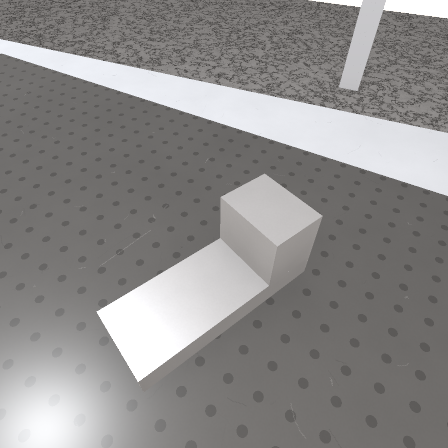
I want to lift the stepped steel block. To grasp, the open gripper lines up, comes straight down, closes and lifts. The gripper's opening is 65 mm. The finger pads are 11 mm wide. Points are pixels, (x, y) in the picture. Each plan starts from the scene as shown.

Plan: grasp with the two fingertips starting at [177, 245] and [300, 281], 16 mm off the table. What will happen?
It slips out as the fingers close.

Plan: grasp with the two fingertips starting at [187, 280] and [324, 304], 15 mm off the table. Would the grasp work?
No
